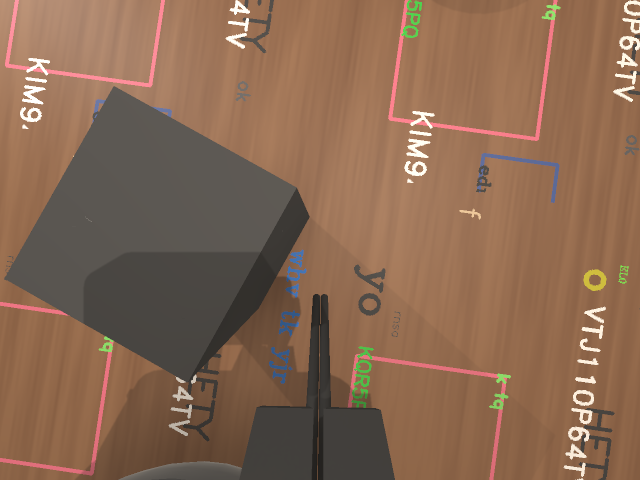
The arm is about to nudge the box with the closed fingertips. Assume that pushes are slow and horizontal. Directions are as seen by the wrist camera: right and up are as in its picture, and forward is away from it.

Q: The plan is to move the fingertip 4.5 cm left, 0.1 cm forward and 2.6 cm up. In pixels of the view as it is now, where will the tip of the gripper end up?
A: (215, 245)

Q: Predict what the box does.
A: It slides along with almost no turn.
